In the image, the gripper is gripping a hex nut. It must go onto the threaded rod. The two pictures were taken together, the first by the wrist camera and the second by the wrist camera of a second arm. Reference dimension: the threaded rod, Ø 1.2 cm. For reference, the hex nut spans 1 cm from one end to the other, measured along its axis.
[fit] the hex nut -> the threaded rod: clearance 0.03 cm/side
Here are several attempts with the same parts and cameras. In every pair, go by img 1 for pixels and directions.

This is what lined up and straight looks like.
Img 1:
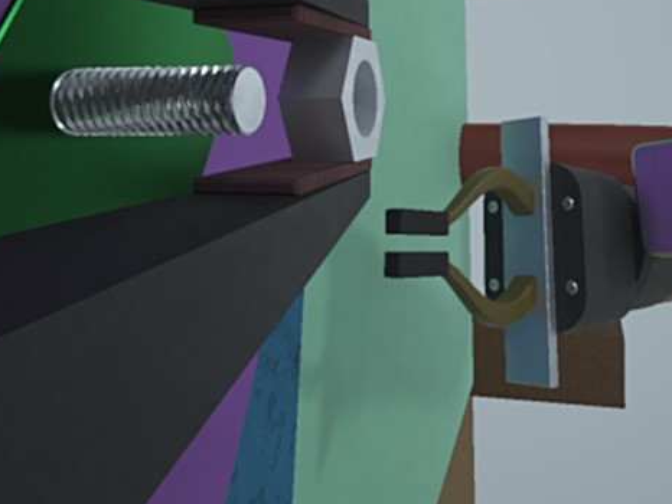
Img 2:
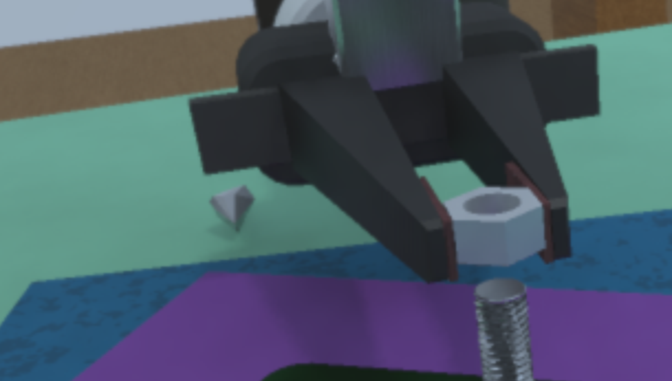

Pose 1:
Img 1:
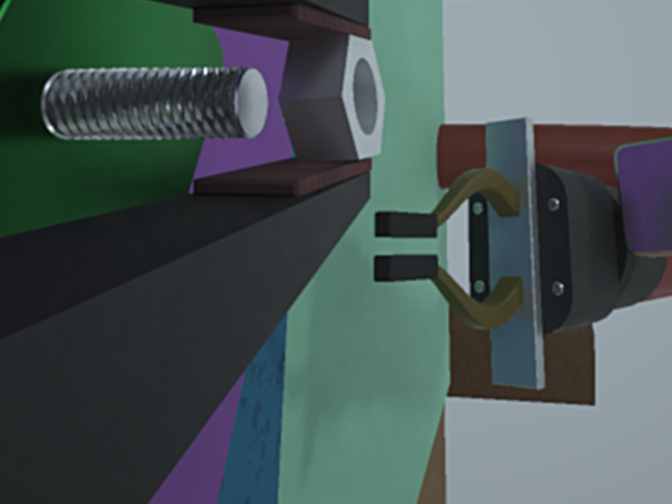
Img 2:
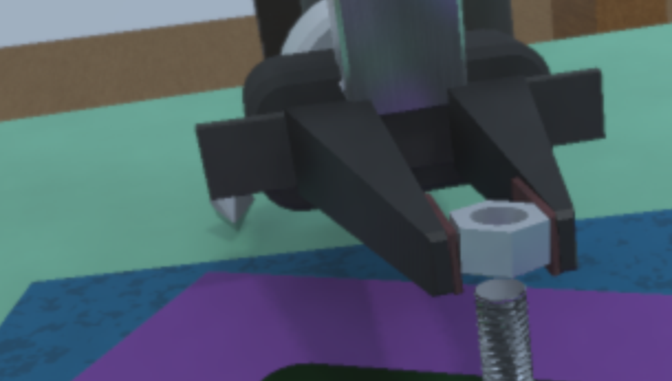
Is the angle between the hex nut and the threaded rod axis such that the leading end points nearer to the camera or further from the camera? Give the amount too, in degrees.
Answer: Further, 2 degrees
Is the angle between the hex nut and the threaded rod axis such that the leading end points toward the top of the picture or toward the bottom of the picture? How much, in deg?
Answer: Down, 4 degrees
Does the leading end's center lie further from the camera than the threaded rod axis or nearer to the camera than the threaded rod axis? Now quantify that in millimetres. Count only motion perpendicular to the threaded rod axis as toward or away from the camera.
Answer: Further, 2.7 mm
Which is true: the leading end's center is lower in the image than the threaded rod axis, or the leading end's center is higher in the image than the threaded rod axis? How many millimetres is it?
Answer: 0.0 mm
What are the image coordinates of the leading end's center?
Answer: [306, 101]
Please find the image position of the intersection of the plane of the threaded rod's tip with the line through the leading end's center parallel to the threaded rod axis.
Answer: [260, 102]
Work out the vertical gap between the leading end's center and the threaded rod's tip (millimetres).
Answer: 8.0 mm

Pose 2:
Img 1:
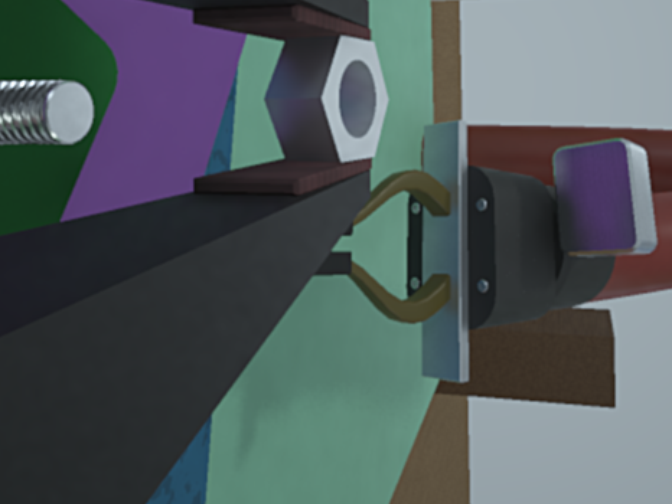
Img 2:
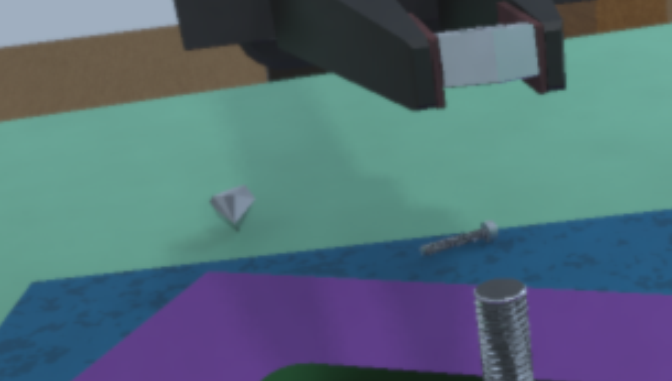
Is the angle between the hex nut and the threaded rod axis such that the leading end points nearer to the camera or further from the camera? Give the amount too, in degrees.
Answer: Further, 9 degrees
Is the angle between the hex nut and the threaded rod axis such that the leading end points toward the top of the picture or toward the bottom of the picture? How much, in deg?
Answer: 0 degrees
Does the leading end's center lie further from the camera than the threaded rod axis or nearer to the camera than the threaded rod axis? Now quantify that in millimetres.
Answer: Nearer, 2.3 mm
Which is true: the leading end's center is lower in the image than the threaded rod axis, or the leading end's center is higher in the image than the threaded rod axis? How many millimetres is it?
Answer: Higher, 1.8 mm
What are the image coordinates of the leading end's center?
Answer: [303, 99]
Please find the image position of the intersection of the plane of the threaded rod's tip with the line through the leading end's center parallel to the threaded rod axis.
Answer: [61, 102]
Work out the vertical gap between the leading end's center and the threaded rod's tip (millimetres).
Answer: 46.2 mm
